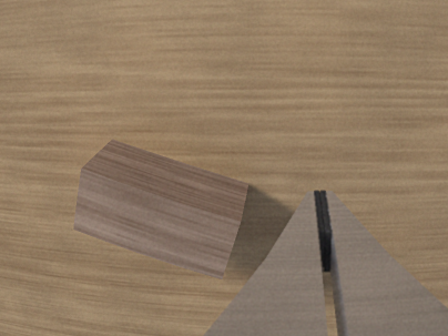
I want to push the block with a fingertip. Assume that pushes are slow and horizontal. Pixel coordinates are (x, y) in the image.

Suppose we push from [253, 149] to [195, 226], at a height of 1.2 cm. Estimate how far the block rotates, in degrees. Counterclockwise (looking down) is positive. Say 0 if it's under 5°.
-46
